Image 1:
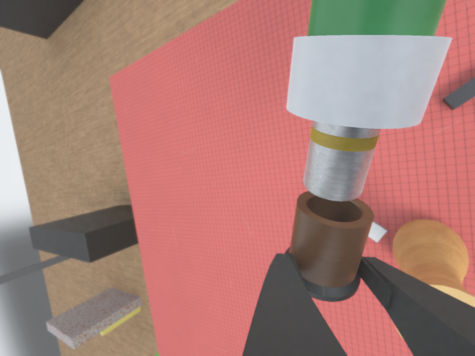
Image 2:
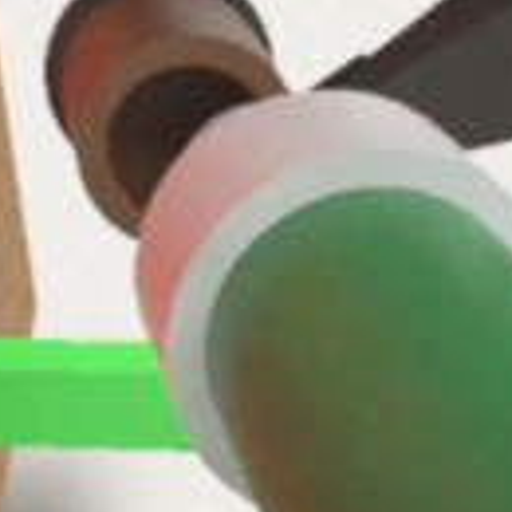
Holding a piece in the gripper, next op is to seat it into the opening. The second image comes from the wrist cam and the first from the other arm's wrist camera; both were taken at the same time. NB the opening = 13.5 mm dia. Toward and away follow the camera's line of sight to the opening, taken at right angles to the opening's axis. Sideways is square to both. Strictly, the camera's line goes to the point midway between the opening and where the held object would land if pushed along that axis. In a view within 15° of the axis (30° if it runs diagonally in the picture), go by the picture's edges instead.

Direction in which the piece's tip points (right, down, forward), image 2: [-0.07, -0.24, 0.97]
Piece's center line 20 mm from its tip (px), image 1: (351, 99)
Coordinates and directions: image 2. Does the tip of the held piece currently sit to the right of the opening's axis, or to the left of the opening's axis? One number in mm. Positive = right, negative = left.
3.8
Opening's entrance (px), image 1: (333, 206)
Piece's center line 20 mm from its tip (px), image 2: (324, 278)
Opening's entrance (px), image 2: (188, 145)
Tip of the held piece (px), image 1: (331, 186)
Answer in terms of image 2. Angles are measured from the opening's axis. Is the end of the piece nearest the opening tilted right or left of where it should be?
left
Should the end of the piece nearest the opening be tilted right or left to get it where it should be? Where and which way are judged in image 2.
right
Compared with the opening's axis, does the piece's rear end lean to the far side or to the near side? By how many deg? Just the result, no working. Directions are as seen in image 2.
0°
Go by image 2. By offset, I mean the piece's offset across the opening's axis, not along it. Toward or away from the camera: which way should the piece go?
Toward the camera
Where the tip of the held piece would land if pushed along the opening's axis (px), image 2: (242, 150)
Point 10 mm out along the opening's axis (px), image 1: (341, 171)
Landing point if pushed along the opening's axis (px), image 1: (325, 212)
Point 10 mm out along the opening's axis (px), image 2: (206, 187)
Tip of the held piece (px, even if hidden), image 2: (258, 180)
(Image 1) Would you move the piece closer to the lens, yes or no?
No
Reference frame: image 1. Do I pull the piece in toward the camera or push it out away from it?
Push it out away from the camera, 4.2 mm.
